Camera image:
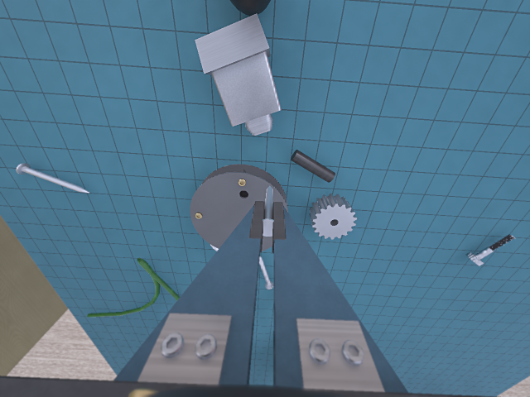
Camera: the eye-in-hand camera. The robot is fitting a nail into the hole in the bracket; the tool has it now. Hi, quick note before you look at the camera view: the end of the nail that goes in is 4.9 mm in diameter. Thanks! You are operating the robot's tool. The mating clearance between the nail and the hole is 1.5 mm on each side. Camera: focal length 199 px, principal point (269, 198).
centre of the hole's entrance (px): (243, 194)
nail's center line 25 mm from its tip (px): (269, 201)
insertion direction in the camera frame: [0.02, -0.49, 0.87]
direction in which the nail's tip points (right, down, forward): [0.02, -0.46, 0.89]
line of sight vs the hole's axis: 29°
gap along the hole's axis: 10.5 mm
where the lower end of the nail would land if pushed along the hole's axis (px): (270, 180)
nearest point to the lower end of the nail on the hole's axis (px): (242, 200)
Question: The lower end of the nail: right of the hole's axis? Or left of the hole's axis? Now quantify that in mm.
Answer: 19.2 mm right
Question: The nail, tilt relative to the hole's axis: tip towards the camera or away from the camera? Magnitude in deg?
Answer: 2° away
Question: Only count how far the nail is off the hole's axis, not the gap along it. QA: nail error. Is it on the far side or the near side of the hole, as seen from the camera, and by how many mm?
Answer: Near side, 16.8 mm
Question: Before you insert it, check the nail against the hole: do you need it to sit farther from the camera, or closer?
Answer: Farther
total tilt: 2°
